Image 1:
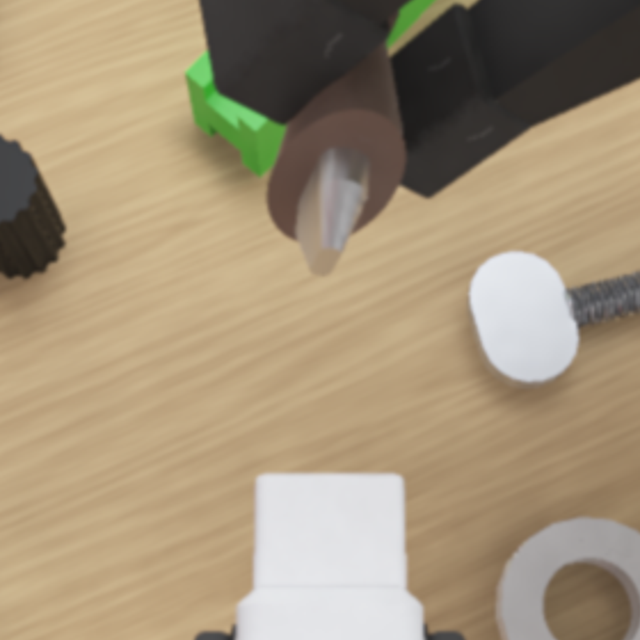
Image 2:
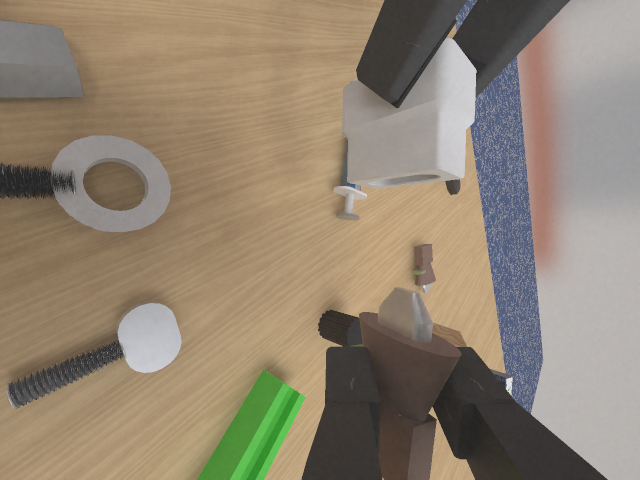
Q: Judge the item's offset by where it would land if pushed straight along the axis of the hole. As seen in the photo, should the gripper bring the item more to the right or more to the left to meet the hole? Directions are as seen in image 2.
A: It should bring it more to the left.

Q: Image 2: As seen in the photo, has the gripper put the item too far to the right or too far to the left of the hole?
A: It has put it too far to the right.

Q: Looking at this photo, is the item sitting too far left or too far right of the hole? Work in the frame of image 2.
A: It's sitting too far right.

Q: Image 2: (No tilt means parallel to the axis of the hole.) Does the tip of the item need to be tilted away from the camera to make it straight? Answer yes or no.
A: no

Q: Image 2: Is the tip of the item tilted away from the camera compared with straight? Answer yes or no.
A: yes

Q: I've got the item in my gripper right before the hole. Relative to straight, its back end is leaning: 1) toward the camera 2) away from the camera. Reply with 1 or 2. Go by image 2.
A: 1

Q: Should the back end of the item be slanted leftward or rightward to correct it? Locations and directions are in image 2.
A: It should be slanted rightward.

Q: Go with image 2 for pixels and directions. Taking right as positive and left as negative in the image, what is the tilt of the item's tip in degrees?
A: 5.0°
